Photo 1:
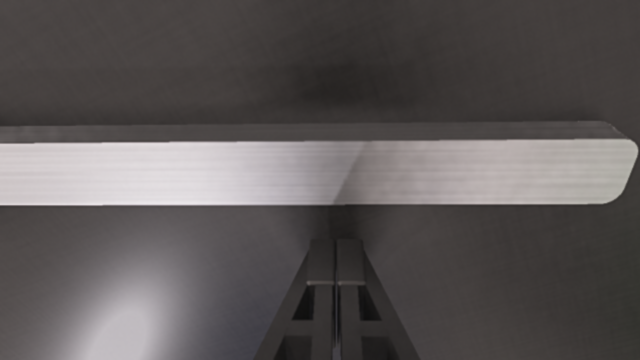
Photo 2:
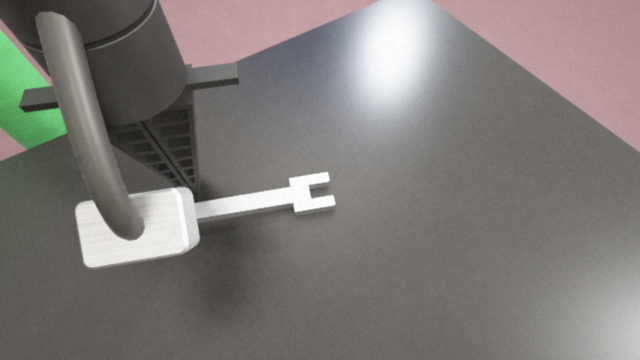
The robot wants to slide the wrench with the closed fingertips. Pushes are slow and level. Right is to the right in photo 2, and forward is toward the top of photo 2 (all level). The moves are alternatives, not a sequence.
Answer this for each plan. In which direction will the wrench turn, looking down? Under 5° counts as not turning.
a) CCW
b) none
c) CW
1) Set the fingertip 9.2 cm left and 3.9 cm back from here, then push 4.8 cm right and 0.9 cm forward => b
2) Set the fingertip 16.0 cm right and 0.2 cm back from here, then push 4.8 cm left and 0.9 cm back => b
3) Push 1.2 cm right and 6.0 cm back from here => a
